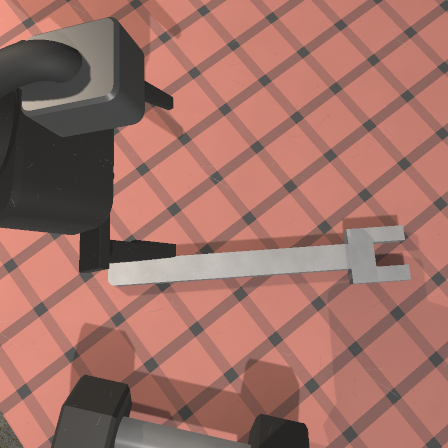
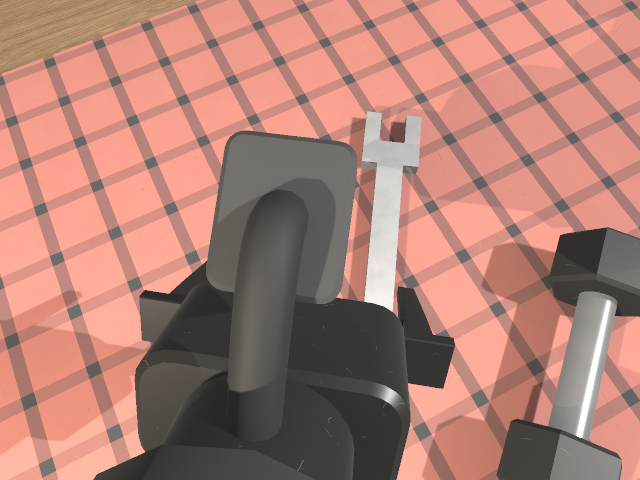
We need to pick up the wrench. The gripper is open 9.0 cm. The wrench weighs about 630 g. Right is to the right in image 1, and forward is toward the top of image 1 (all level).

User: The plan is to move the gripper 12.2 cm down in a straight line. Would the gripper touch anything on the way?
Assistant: Yes.
